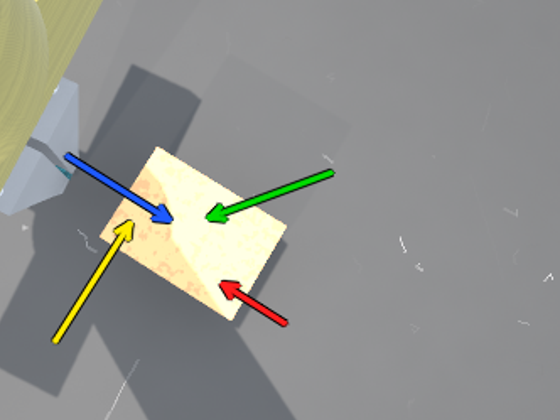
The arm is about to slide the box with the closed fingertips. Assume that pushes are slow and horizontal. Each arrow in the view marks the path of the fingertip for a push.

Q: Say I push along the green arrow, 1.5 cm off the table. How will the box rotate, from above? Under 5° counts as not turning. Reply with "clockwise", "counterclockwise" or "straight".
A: straight
